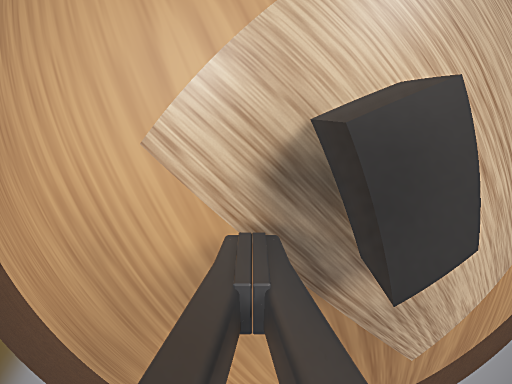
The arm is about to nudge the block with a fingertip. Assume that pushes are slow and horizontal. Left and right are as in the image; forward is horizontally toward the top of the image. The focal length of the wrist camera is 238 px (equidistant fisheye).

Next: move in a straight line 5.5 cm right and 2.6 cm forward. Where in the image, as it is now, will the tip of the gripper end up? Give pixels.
(385, 196)

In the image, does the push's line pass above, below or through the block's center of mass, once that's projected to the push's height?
Through it

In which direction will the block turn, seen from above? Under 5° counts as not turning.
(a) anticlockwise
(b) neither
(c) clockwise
b
